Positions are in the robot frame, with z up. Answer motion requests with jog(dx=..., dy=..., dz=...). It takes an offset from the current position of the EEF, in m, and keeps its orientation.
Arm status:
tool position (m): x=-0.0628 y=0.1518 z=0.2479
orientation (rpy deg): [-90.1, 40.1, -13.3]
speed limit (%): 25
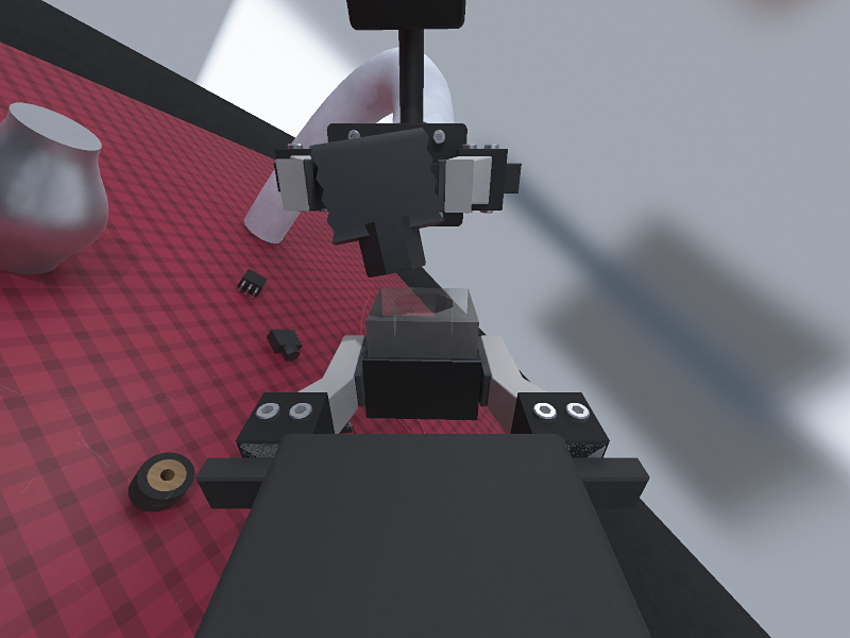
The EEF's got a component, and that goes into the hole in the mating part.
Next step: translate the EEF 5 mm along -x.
jog(dx=-0.0050, dy=0.0000, dz=0.0000)
